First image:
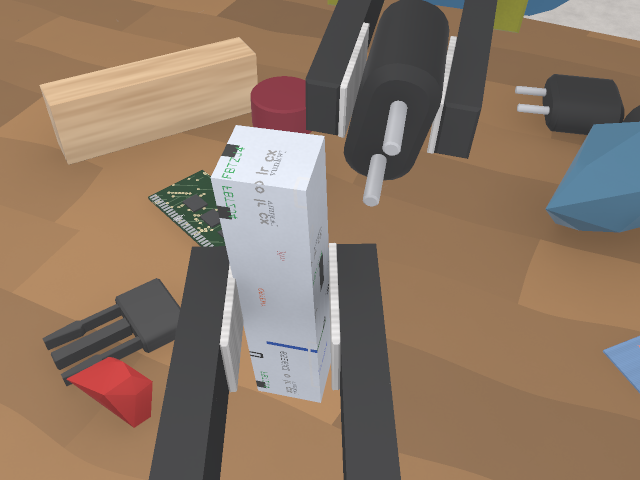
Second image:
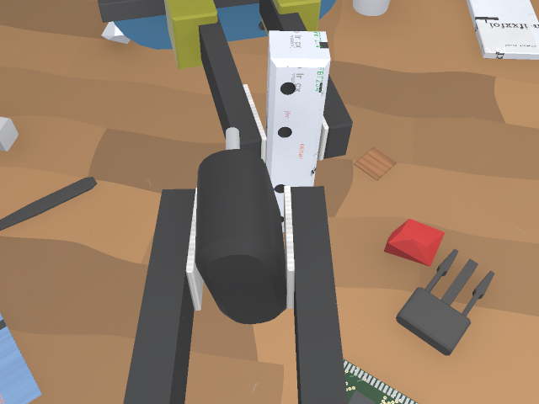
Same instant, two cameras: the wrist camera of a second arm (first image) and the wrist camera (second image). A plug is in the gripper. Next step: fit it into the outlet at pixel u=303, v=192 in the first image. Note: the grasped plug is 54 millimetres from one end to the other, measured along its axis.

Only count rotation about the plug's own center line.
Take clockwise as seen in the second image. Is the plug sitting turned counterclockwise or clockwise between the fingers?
Counterclockwise
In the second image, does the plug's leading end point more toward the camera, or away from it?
Away
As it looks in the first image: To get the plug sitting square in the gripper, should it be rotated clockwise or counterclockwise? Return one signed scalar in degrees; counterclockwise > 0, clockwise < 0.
10.6
